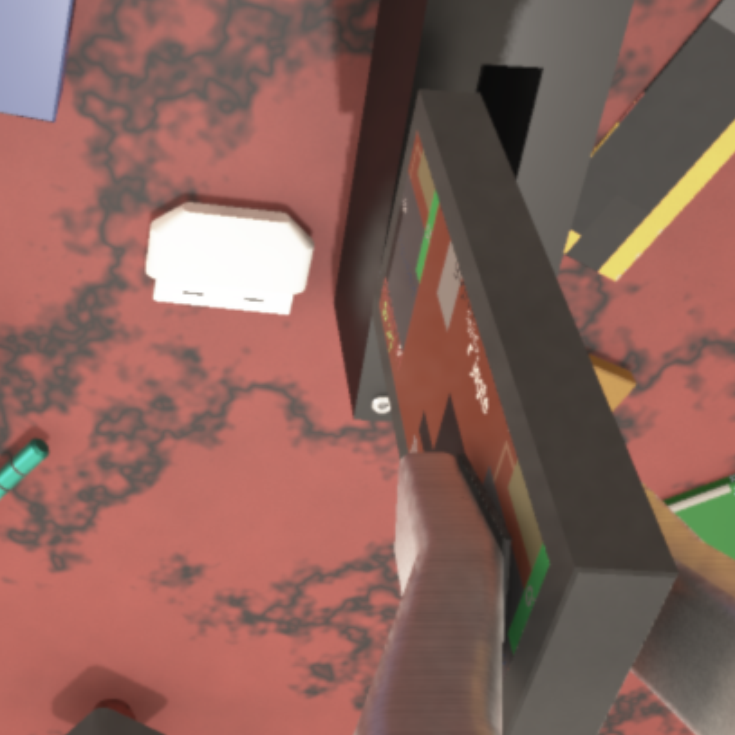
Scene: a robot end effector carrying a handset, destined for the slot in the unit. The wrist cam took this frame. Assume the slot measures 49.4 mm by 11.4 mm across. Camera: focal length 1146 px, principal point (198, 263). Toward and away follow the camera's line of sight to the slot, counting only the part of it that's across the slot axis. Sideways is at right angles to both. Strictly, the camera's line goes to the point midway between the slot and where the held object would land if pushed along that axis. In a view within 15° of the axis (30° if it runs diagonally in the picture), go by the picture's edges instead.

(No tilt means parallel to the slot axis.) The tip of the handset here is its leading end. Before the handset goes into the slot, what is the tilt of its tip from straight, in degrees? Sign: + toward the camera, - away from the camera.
+3°

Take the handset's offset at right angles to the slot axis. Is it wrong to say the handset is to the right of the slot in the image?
Yes

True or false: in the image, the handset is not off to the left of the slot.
False

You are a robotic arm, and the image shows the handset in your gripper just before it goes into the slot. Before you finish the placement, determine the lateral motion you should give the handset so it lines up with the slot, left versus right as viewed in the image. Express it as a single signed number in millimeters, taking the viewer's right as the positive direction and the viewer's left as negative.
+12.4 mm

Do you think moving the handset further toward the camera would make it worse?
Yes

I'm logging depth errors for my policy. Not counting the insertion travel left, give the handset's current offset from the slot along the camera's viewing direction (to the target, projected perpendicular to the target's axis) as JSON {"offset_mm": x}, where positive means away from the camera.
{"offset_mm": -7.2}

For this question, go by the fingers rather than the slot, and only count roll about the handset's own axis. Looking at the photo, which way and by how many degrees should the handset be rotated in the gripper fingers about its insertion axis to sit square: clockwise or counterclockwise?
counterclockwise, 4°
